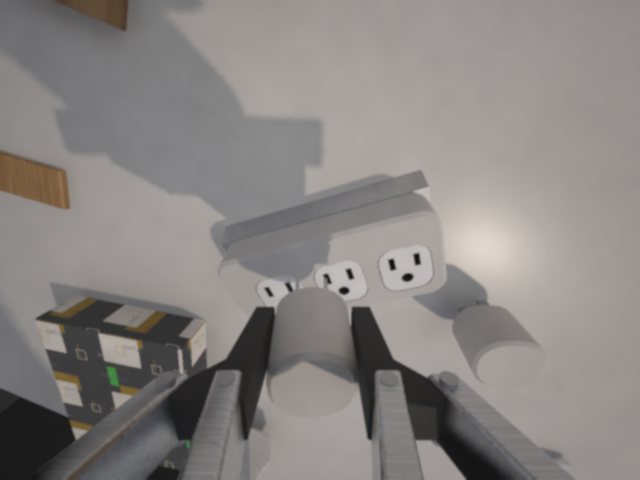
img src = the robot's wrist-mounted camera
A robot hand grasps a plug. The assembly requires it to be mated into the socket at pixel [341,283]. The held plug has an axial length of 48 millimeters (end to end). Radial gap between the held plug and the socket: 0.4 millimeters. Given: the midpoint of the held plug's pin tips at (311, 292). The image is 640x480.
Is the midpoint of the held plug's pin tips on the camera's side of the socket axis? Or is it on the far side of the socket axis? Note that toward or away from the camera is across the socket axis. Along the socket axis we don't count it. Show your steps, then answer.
Tip at (311, 292), socket at (341, 283)
Gap along the axis ≈ 18.8 mm
Pushed straight in, it lands at (314, 267)
Its miss has a component of 15.2 px towards the camera
Scale that way ≈ 1.4 px/mm
Offset = 15.2 / 1.4 = 10.9 mm
=> Camera's side
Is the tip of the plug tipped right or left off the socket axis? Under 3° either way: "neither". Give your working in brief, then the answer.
Tip at (311, 292)
30 mm back along its center line: (312, 344)
If it were straight, that would be at (306, 347)
The difference has a component of 6.5 px right
At about 2.63 px/mm, that's 6.5 / 2.63 = 2.5 mm
Its rear end leans asin(2.5 / 30) = 5° that way, so its tip points left
=> Left
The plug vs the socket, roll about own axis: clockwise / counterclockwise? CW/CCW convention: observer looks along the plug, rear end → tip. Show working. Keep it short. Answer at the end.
Across its tip, its midline runs from (296, 292) to (326, 291)
Matched to the socket, that would run from (297, 296) to (326, 288)
So it's rolled about 18° clockwise
=> Clockwise
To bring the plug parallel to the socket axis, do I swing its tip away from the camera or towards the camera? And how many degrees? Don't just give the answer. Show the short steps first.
If it were straight, the plug would be seen about 45° from end-on
It's seen about 40° from end-on
Its rear end leans 45 - 40 = 5° towards the camera, so its tip points away from the camera
=> Towards, 5°
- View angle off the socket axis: 43°
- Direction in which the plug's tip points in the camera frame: [-0.04, -0.51, 0.86]
